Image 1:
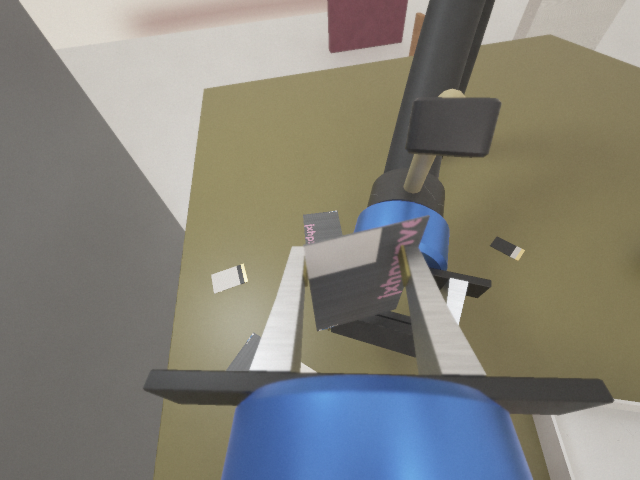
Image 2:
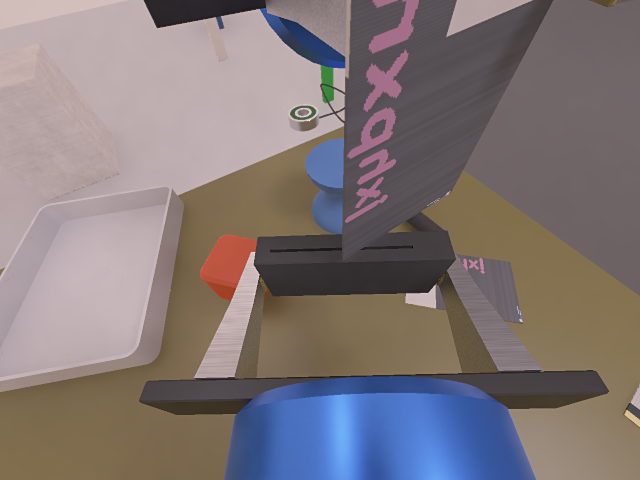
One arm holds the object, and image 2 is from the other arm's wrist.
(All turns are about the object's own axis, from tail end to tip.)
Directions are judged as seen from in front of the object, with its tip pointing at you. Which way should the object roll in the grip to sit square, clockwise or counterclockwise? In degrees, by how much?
16.8° counterclockwise

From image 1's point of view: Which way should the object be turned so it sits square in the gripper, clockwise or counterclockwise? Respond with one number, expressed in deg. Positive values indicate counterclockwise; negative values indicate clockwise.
-16.8

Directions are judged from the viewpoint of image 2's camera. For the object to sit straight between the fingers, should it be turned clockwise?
yes

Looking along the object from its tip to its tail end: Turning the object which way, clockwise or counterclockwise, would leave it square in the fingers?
counterclockwise
